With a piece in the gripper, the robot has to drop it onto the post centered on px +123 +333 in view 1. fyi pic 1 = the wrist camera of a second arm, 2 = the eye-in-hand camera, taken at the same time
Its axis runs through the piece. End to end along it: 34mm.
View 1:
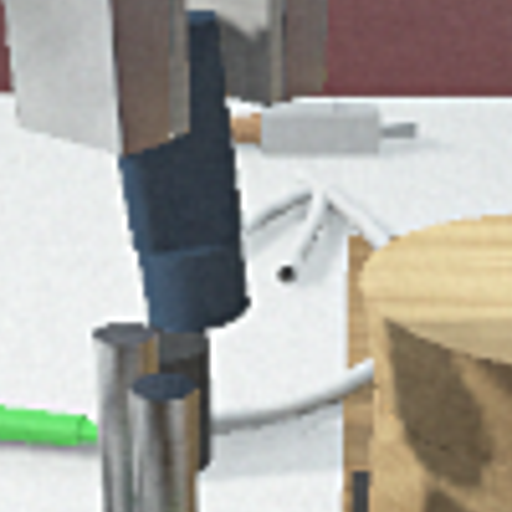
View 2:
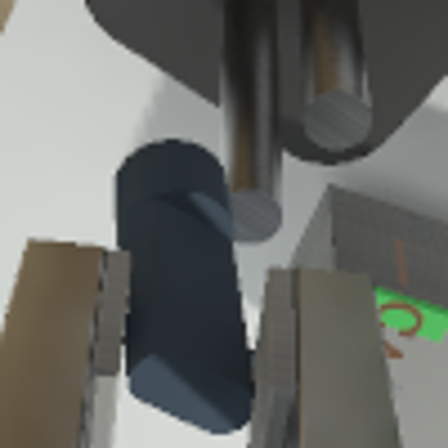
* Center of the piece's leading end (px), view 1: (199, 311)
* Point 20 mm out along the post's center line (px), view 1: (116, 164)
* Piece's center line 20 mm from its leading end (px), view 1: (175, 148)
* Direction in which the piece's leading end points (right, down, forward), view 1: [0.11, 0.80, 0.59]
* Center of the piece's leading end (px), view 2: (170, 184)
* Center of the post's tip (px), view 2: (249, 217)
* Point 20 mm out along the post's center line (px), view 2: (248, 325)
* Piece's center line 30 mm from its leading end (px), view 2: (190, 369)
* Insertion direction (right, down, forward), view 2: [-0.01, -0.55, 0.84]
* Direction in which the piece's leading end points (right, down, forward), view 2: [-0.11, -0.61, 0.79]
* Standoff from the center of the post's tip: 0.9 mm
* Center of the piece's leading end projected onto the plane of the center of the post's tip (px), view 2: (170, 180)
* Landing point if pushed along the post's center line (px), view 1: (199, 318)

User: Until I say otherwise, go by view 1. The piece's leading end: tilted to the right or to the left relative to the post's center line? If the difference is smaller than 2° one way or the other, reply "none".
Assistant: Right

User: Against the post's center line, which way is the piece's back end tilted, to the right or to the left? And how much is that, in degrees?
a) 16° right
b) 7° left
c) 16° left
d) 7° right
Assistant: b

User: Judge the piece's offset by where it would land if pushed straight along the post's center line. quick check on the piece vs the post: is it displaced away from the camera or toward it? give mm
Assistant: away from the camera, 4.1 mm

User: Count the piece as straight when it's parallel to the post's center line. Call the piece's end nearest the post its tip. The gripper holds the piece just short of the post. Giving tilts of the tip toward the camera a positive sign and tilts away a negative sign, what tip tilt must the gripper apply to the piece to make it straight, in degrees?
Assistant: +2°

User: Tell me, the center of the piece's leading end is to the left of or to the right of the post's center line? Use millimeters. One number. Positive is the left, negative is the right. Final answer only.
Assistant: -9.0

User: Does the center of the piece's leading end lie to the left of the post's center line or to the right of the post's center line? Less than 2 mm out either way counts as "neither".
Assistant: Right

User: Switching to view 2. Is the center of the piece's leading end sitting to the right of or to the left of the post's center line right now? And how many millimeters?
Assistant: Left, 8.9 mm

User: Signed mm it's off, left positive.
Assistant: 8.9 mm
